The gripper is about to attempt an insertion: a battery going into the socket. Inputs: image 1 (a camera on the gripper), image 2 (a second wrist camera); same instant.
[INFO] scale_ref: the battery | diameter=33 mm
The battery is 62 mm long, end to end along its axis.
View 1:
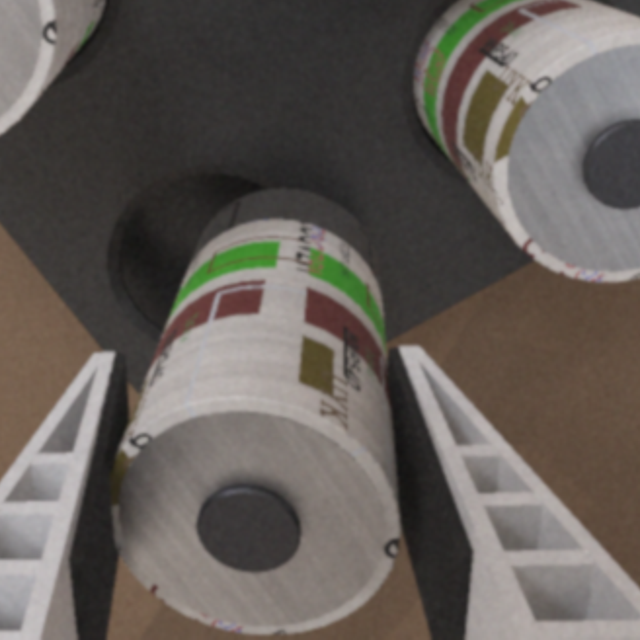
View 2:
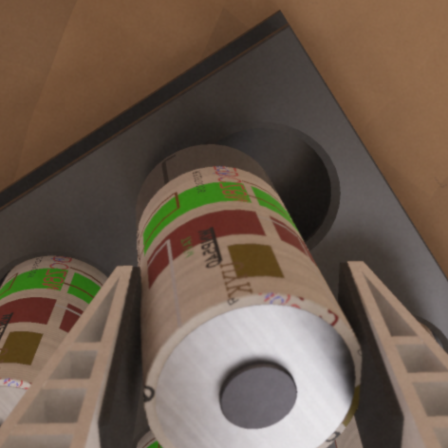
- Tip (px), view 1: (285, 274)
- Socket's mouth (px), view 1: (213, 264)
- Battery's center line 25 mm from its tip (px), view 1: (274, 349)
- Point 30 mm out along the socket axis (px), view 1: (211, 352)
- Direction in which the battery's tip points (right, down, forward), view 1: [0.13, -0.34, 0.93]
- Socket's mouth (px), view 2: (259, 197)
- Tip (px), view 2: (206, 209)
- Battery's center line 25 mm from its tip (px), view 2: (221, 264)
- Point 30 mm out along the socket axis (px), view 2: (269, 263)
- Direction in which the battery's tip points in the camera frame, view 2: [-0.13, -0.32, 0.94]
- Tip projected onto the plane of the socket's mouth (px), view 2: (206, 200)
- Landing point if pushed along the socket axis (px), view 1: (283, 261)

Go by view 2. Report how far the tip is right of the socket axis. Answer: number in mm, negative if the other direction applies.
-13

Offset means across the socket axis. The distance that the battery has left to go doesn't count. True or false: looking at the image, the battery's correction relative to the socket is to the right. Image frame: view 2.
True

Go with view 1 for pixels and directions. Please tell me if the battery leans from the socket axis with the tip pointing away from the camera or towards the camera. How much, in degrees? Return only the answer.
0 degrees

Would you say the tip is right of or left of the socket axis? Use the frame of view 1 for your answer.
Right

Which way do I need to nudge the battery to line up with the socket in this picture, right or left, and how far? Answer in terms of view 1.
Left, 13 mm
